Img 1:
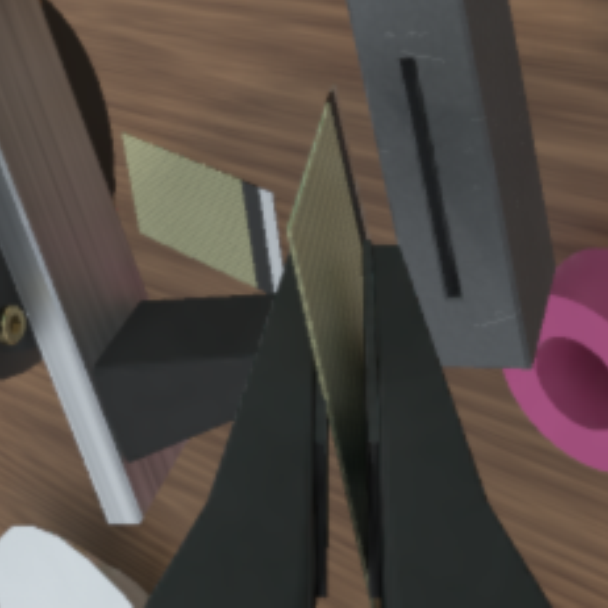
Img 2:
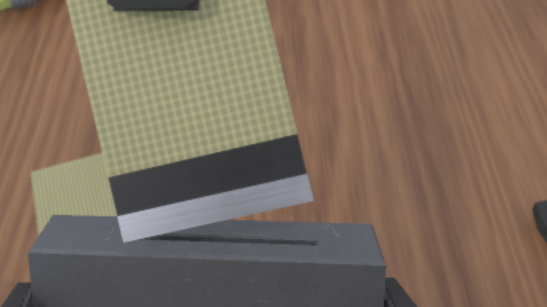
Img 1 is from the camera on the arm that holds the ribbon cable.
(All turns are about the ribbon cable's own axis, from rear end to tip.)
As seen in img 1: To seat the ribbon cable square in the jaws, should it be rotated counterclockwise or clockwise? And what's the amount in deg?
clockwise, 11.9°

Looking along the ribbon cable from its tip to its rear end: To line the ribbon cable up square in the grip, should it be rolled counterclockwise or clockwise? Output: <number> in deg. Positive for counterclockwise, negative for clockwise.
+11.9

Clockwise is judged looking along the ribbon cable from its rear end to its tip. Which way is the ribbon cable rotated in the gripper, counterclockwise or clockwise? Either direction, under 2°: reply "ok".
counterclockwise
